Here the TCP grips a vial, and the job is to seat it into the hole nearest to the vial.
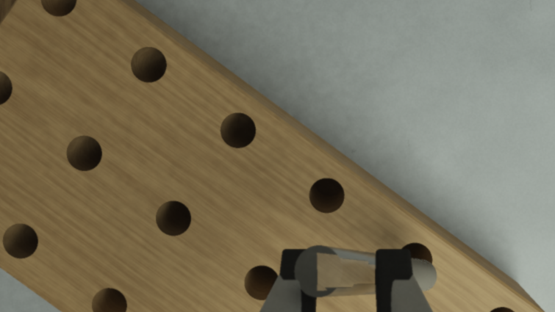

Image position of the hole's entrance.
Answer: (414,260)
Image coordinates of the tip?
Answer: (421,275)
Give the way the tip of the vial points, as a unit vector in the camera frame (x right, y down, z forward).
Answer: [0.32, 0.20, 0.93]
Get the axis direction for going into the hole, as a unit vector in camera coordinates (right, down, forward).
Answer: [0.00, -0.04, 1.00]
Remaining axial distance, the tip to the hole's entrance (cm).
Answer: Hard to tell when looking along the axis: probably 0.3 to 2.8 cm. A look from the side would settle it.
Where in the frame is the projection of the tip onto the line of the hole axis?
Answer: (419,271)
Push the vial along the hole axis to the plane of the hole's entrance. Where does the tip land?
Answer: (417,264)
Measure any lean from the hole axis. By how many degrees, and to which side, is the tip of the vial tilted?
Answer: 18.6° to the right
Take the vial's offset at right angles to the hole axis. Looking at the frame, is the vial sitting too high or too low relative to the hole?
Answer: Too low
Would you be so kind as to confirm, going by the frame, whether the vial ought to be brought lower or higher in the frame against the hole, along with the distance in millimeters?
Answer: Higher, 1 mm
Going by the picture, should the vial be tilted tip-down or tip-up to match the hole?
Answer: tip-up
